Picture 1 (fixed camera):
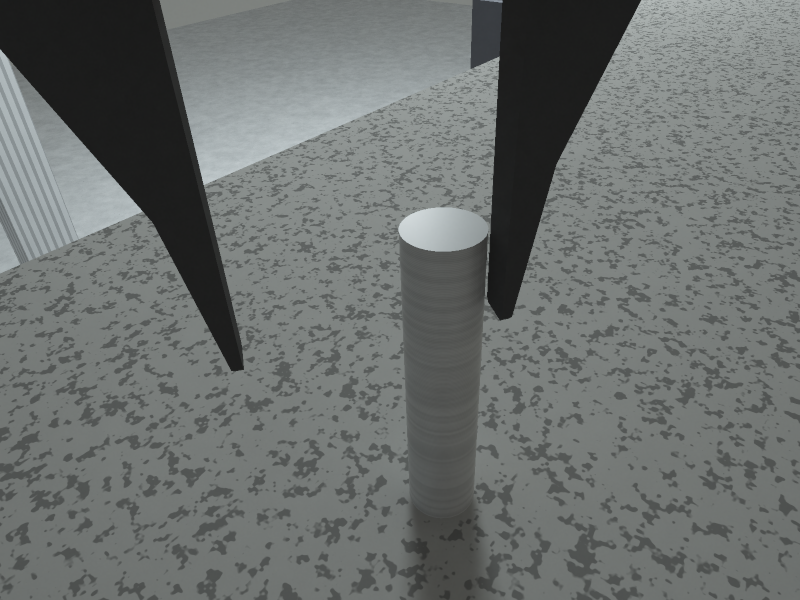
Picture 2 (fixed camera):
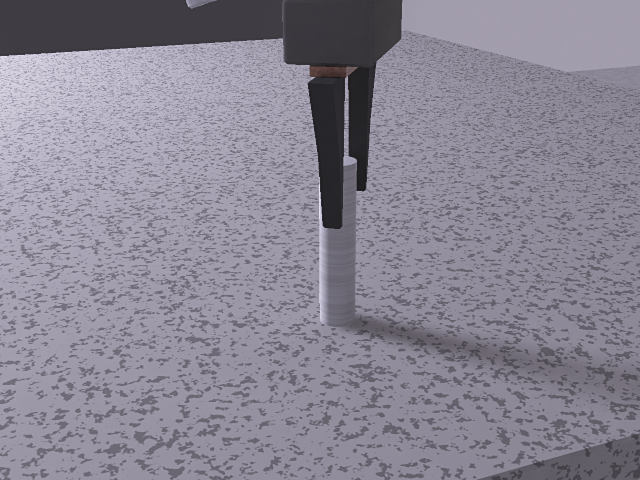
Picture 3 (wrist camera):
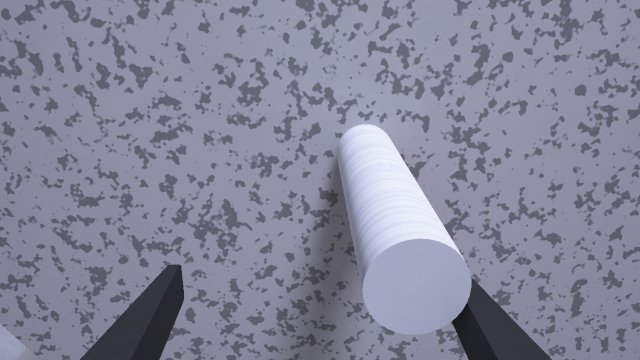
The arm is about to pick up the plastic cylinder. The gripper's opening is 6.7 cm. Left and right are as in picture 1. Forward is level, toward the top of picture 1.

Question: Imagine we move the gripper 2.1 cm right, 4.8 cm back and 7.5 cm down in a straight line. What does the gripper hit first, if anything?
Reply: Nothing
